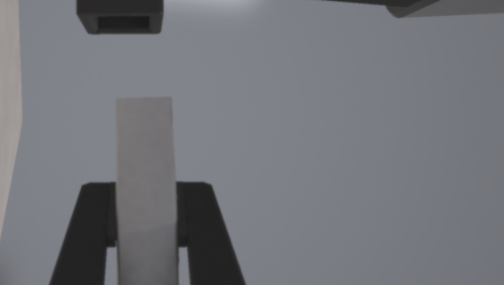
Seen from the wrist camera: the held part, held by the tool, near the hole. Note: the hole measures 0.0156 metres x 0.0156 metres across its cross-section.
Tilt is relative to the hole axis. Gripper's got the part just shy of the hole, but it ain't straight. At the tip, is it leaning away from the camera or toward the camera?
Away
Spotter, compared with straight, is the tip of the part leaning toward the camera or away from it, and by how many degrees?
Away from the camera, 11.9°
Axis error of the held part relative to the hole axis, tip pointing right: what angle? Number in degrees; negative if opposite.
-0.8
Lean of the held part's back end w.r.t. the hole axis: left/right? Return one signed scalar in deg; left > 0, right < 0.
-0.8
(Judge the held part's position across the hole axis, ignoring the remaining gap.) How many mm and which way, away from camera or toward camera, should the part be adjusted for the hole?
1.8 mm away from the camera.
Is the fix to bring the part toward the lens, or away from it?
Away from the lens, 1.8 mm.
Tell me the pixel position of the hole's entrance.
(122, 24)
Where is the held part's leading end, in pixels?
(144, 105)
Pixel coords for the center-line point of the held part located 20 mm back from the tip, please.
(145, 177)
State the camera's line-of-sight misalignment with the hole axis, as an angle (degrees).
75.1
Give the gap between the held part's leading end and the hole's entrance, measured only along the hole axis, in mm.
23.1
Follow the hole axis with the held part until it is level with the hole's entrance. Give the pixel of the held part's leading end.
(143, 23)
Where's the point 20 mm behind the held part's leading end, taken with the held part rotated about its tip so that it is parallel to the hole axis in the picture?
(144, 177)
